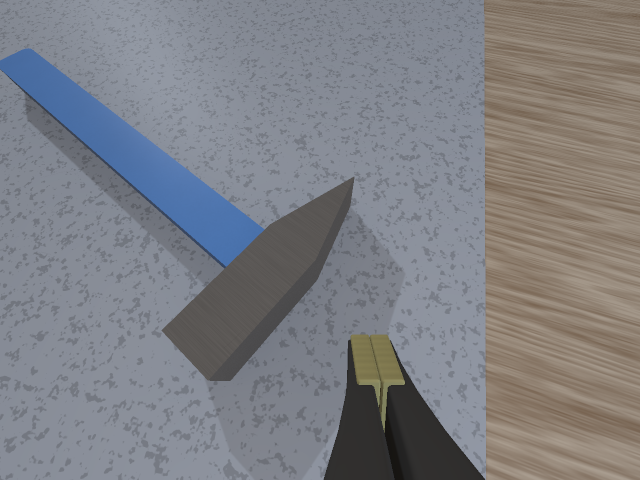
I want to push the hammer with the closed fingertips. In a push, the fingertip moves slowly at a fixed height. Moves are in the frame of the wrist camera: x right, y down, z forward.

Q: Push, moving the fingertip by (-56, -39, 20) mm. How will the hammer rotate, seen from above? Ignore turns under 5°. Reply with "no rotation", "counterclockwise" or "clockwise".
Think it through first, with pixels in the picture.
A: The push goes from (368, 359) to (225, 244).
In the picture, it goes mostly left.
The center of mass is at (244, 258).
The push's line passes through the center of mass.
Pushing left, through the center of mass, slides it with almost no turn.
Answer: no rotation
